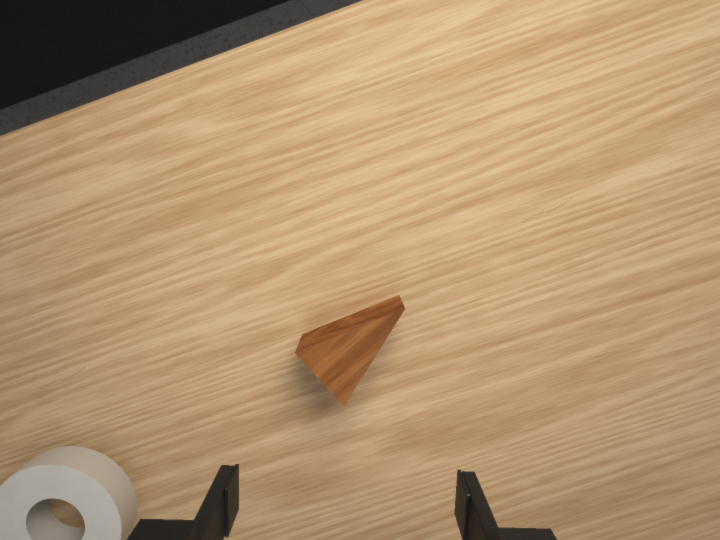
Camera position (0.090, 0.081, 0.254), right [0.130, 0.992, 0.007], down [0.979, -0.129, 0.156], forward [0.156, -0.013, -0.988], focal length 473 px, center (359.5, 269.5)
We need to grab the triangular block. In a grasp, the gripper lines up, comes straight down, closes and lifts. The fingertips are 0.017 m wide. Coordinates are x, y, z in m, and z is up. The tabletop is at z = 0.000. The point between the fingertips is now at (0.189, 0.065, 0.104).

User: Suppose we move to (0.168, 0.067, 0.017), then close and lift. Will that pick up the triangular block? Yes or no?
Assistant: Yes
